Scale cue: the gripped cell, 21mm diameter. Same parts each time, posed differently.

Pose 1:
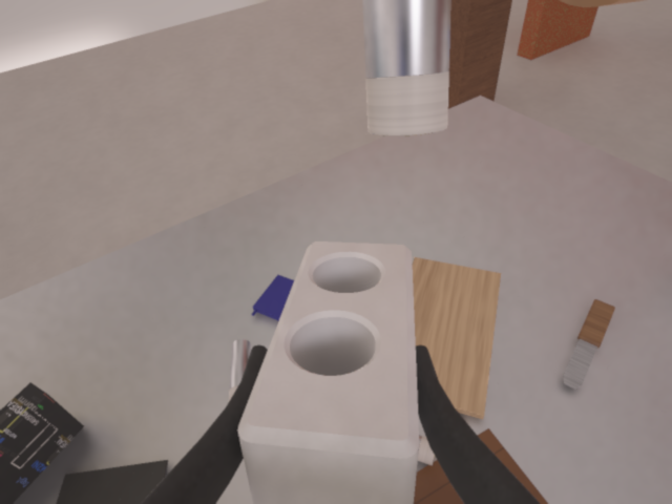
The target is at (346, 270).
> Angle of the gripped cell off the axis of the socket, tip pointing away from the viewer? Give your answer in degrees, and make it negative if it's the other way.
-6
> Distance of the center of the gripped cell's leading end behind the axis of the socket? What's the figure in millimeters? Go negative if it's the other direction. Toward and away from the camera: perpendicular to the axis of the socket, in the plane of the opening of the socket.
-3.3
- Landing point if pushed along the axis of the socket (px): (399, 277)

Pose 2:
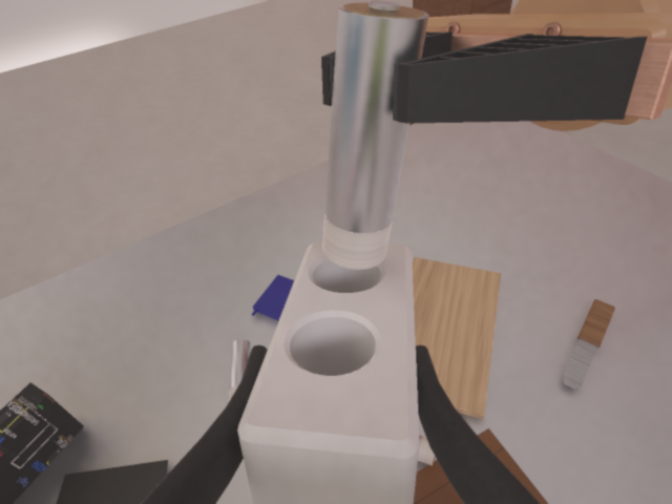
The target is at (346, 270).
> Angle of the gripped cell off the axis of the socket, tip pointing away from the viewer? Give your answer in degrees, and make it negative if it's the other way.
7
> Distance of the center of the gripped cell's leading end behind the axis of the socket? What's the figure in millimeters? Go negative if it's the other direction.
2.0
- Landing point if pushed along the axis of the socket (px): (354, 267)

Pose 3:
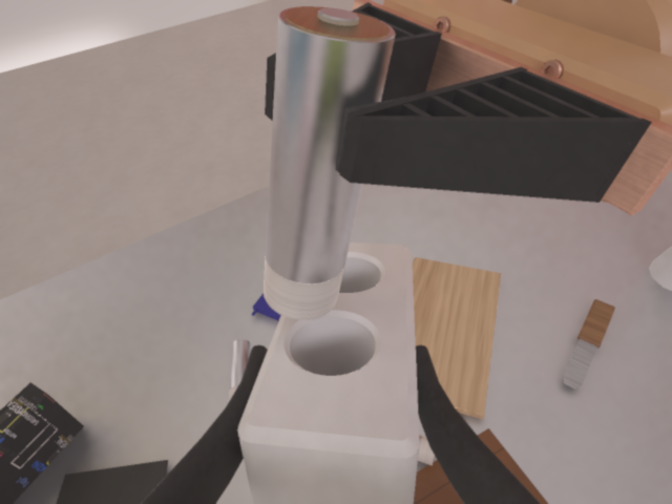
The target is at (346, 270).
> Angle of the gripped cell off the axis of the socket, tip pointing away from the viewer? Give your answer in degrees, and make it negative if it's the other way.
12
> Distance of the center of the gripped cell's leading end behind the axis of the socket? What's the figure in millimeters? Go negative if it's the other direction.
-20.8
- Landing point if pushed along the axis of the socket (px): (302, 311)

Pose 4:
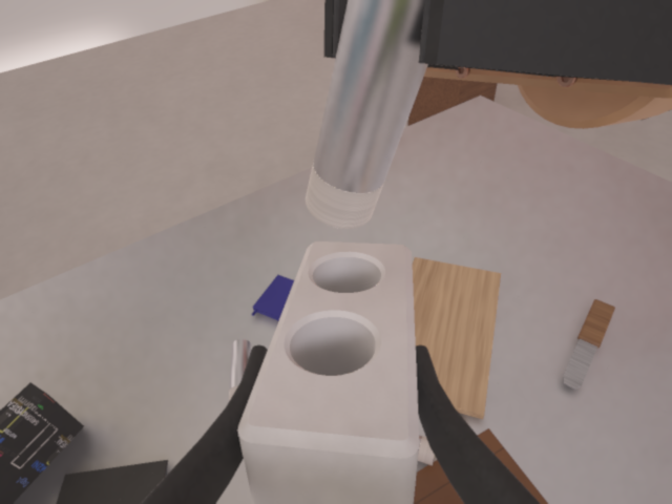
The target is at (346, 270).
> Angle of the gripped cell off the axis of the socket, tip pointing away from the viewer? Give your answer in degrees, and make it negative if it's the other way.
17
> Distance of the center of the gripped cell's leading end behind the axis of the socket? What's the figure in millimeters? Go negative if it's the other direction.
0.4
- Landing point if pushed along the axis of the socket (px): (340, 270)

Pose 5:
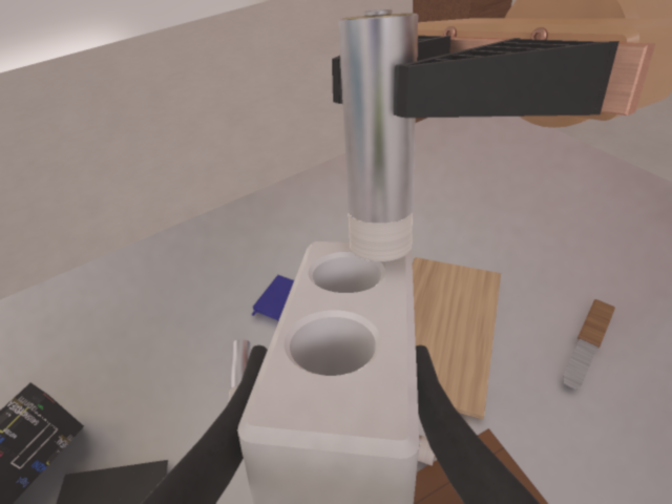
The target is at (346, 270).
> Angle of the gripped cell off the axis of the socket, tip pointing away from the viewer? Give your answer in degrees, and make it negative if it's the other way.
0
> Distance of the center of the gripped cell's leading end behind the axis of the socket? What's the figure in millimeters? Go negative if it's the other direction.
8.9
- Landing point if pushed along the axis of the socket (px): (380, 257)

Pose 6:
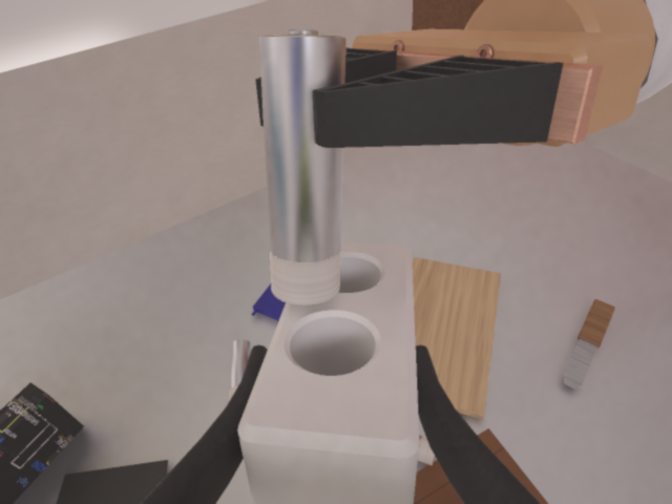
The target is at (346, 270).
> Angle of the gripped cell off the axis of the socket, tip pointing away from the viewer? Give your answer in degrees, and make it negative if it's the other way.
-5
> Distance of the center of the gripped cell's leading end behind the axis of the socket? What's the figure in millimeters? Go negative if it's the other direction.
-10.5
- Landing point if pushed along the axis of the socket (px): (306, 290)

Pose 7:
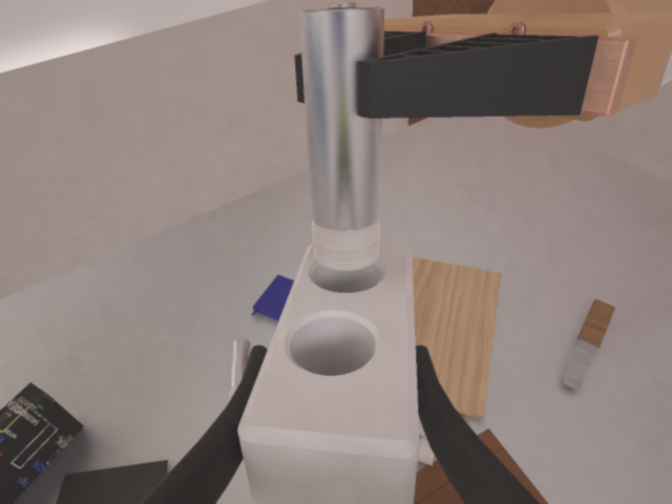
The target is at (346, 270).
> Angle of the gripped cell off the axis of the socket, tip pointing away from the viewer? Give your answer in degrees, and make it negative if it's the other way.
0
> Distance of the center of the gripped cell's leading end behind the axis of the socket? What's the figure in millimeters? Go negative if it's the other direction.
0.0
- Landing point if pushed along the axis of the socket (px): (346, 270)

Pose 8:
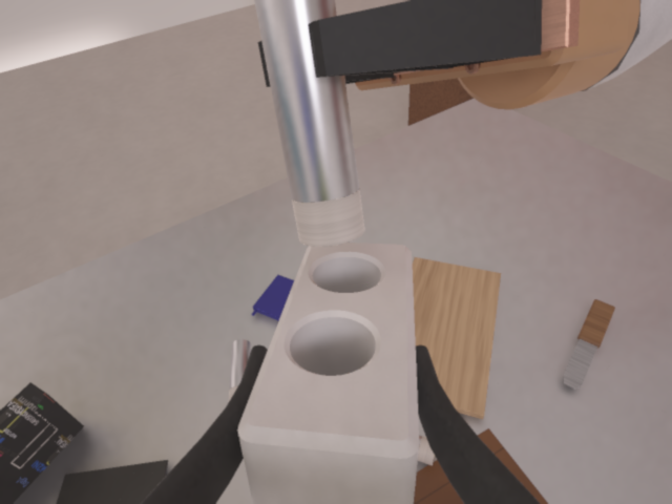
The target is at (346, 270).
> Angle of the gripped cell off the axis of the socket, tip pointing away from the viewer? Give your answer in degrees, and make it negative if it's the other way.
-9
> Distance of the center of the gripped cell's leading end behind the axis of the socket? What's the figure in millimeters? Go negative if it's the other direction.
0.2
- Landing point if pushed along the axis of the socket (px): (333, 270)
